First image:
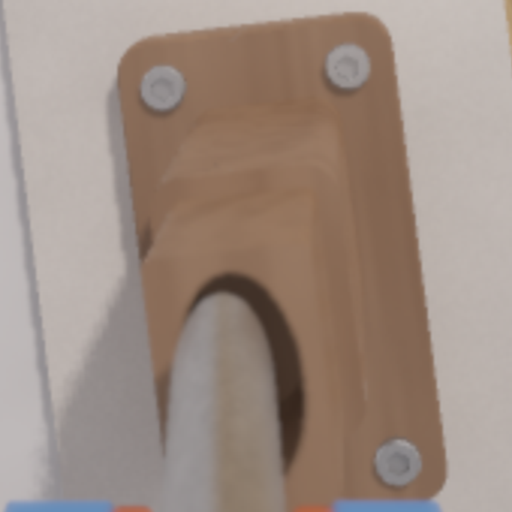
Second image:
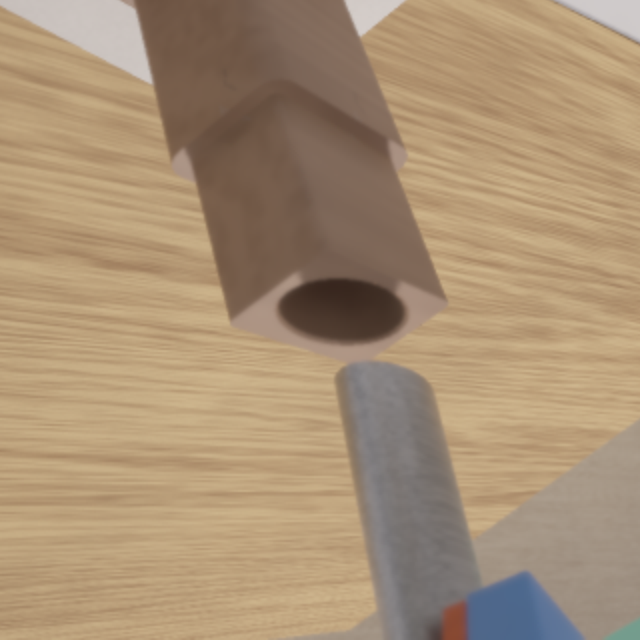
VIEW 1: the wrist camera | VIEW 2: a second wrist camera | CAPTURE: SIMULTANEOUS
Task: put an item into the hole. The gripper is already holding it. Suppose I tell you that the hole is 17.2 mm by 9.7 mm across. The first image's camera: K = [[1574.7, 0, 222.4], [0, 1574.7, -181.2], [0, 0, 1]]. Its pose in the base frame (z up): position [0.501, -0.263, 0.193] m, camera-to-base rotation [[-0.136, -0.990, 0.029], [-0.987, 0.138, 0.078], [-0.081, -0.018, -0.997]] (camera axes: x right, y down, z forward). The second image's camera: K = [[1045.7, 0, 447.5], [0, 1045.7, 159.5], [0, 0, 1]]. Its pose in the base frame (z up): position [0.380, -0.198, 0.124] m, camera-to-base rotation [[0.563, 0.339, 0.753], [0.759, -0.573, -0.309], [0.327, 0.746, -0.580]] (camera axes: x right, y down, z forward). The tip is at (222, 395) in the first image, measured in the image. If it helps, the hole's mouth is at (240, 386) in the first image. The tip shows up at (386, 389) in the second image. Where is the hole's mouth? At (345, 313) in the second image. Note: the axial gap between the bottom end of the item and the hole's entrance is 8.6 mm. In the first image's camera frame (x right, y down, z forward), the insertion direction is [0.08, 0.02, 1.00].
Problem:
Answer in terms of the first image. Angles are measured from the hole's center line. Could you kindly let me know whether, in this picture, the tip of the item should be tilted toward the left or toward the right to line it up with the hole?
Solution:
The tip should be tilted toward the right.
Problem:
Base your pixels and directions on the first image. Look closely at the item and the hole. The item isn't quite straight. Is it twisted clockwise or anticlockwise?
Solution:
clockwise
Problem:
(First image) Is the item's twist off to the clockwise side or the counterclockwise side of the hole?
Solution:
clockwise
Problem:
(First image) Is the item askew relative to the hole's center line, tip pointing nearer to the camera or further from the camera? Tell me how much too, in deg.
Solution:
2 degrees nearer
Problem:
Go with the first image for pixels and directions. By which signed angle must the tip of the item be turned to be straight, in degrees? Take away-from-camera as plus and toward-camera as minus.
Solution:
+2°
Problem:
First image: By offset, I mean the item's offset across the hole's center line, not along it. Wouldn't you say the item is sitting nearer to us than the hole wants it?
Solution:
Yes
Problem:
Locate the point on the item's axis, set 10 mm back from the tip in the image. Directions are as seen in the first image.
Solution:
(222, 456)
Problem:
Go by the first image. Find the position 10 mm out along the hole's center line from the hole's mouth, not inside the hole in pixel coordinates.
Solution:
(231, 433)
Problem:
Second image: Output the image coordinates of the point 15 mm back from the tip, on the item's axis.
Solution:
(418, 537)
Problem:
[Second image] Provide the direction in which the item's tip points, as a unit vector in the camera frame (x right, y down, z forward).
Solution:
[-0.23, -0.76, 0.60]
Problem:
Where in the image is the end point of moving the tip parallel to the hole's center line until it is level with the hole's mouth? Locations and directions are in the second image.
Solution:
(361, 316)
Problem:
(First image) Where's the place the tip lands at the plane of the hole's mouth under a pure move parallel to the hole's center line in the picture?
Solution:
(231, 357)
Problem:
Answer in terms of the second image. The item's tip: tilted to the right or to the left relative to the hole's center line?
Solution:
Right
